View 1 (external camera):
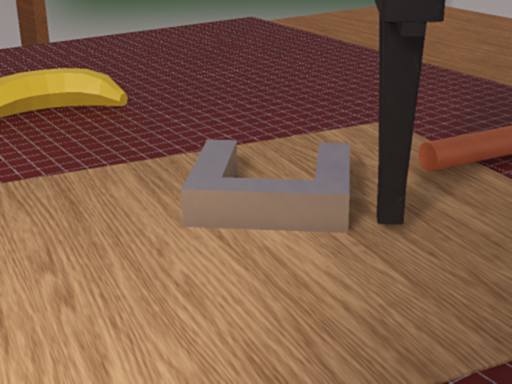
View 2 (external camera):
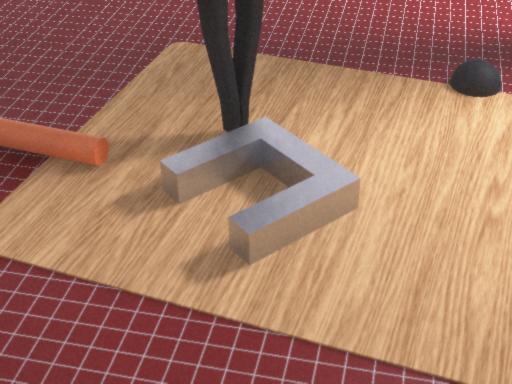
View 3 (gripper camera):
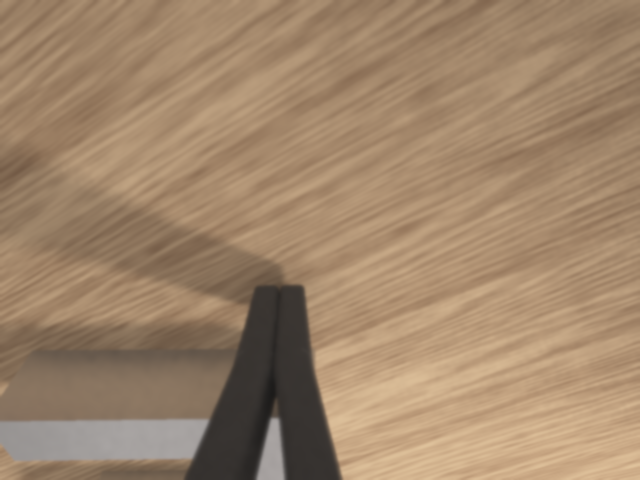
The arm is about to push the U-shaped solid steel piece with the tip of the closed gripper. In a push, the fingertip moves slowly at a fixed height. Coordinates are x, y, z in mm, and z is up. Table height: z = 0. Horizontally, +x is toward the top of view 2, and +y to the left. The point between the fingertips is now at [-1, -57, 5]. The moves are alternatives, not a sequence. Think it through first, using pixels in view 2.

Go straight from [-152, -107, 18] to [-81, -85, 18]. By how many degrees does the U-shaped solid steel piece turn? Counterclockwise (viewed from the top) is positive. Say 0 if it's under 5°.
Center of mass: [268, 179]
Path: [320, 255] to [276, 179]
Looking along the push, its line passes 3 mm right of the center of mass.
That leaves almost no lever to turn it.
Answer: 0

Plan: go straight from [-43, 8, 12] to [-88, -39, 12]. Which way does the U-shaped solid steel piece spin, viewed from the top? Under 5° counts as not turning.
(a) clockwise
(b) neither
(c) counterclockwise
Center of mass: [268, 179]
Path: [136, 154] to [201, 194]
Looking along the push, its line passes 40 mm right of the center of mass.
Pushing on the right turns it counterclockwise.
Answer: c

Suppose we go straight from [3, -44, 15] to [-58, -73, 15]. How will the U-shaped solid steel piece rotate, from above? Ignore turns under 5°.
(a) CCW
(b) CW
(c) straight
Center of mass: [268, 179]
Path: [217, 114] to [257, 161]
The line of the push goes through the center of mass.
That leaves almost no lever to turn it.
Answer: c
